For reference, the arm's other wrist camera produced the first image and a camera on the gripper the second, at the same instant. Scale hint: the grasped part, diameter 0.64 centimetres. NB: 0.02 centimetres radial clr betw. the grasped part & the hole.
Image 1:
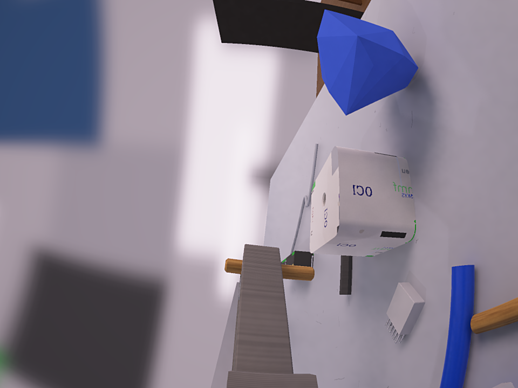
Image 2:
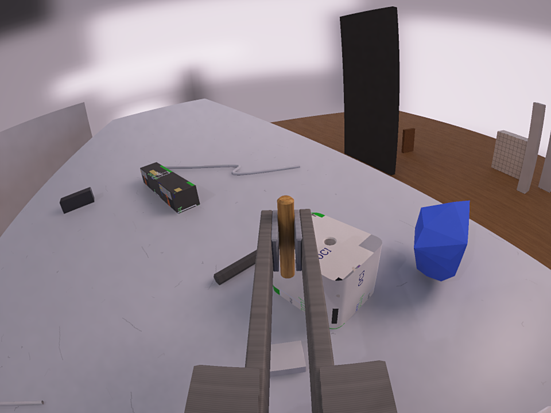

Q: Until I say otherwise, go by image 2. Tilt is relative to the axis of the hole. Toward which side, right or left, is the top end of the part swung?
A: right
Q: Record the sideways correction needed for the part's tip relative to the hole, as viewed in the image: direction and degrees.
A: Right, 2°
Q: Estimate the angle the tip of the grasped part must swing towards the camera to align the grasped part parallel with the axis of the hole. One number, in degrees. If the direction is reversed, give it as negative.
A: 2
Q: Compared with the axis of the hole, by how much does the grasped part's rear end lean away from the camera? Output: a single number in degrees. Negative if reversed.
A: -2
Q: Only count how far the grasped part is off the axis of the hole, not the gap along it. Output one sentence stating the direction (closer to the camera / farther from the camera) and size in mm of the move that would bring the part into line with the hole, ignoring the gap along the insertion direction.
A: Move it 33.8 mm farther from the camera.
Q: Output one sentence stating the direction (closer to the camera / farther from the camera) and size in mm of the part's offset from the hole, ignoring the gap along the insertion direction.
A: The part is 33.8 mm closer to the camera.
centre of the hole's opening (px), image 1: (323, 200)
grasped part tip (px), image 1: (313, 274)
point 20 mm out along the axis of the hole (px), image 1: (286, 196)
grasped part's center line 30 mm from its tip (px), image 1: (247, 267)
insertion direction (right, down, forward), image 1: [0.99, 0.11, 0.01]
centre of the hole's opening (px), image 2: (329, 241)
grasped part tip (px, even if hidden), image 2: (287, 275)
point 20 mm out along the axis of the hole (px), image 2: (330, 210)
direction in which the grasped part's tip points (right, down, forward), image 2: [0.05, 0.86, 0.51]
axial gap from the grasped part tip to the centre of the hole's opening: 6.0 mm
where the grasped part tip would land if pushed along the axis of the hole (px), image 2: (288, 284)
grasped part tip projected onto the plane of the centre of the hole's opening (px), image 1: (325, 274)
